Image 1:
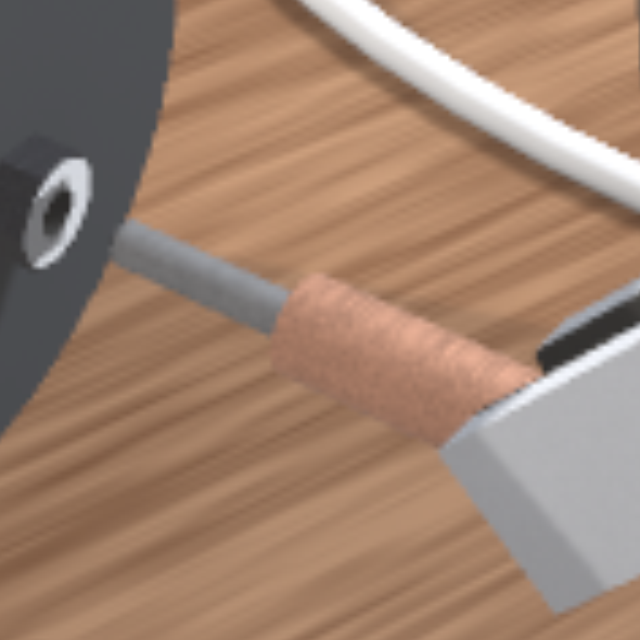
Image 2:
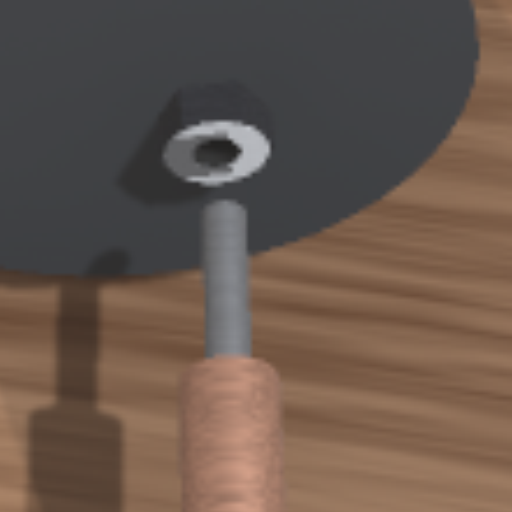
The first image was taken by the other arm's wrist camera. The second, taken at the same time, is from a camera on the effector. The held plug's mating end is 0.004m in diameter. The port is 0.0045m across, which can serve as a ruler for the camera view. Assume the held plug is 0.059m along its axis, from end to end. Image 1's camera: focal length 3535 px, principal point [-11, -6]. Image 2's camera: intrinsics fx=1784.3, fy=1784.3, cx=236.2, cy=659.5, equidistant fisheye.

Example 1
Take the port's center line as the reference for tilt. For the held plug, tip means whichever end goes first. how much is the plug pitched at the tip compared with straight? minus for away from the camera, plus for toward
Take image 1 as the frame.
-3°
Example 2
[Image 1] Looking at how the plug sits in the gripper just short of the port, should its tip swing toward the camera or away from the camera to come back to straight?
Its tip should swing 3° toward the camera.
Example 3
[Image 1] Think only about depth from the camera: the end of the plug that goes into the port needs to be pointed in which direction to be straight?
Toward the camera
